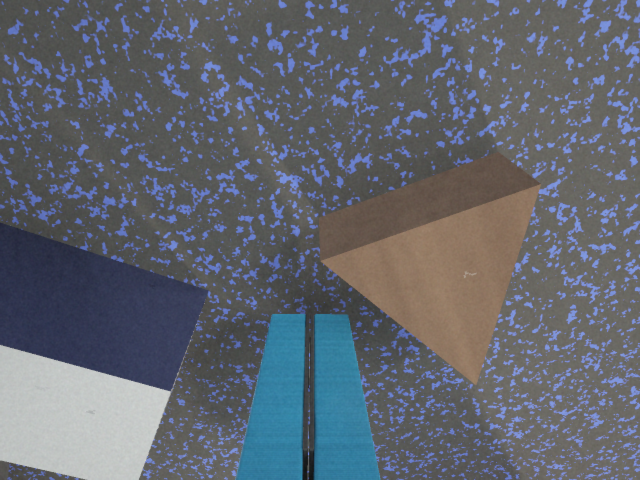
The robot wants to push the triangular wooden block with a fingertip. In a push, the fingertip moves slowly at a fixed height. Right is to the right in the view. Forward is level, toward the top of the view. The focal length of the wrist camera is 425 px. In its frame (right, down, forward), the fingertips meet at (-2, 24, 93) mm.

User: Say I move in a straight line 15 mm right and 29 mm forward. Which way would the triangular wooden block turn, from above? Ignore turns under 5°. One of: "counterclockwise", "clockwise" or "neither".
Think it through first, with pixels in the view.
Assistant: The push goes from (309, 349) to (389, 230).
In the view, it goes mostly up.
The center of mass is at (432, 260).
The push's line passes left of the center of mass.
Pushing up, left of the center of mass, turns it clockwise.
Answer: clockwise

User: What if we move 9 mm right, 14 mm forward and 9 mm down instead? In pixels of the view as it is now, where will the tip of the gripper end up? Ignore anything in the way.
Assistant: (347, 273)

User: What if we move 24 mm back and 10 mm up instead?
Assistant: (308, 462)

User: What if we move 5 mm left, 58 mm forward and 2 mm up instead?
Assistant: (274, 65)

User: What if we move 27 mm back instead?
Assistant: (311, 433)
